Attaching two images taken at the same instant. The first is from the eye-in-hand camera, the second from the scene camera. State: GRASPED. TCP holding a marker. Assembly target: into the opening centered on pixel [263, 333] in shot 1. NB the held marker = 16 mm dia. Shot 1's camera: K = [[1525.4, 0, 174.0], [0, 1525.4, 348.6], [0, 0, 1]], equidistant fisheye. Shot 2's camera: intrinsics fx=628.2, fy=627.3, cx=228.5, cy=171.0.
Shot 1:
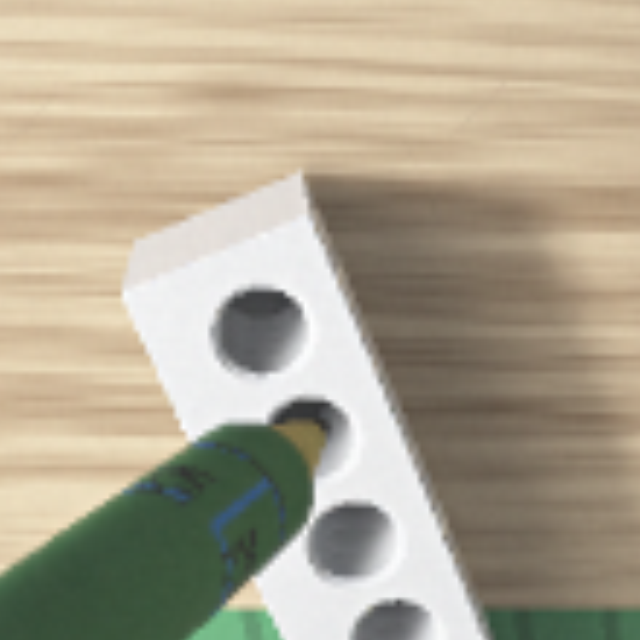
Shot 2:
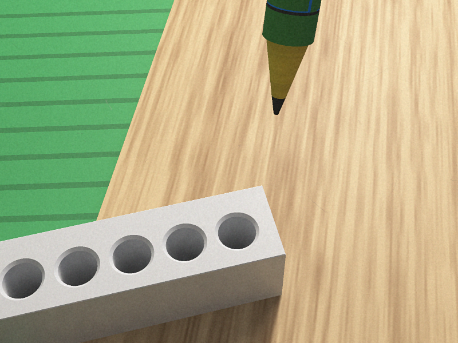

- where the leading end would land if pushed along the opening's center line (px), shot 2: (268, 247)
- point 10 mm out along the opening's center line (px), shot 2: (236, 219)

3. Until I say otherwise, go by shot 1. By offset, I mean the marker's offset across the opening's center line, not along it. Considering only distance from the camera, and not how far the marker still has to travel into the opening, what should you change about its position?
Move it farther from the camera

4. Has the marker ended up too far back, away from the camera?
No

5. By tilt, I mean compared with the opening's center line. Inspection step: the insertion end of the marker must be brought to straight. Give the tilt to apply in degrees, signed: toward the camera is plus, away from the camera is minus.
6.4°

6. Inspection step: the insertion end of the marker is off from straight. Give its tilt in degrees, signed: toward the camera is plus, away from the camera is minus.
-6.4°
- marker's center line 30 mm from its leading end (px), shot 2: (290, 25)
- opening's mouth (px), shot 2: (236, 231)
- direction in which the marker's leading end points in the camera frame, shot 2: [-0.10, 0.85, 0.52]
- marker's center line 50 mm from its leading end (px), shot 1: (161, 557)
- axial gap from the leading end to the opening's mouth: 88.1 mm
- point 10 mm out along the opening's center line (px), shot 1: (264, 350)
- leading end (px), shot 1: (324, 425)

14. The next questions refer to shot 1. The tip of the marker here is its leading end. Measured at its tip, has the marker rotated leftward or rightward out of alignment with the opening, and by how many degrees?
Rightward, 22.0°
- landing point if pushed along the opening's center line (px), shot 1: (298, 255)

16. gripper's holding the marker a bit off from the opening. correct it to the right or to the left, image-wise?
to the left

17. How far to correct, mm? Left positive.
8.0 mm
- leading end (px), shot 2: (275, 113)

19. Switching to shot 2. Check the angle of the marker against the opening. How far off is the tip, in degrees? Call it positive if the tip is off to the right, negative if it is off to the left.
-6.4°

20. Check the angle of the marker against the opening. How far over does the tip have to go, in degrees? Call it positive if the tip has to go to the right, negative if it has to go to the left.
+6.4°
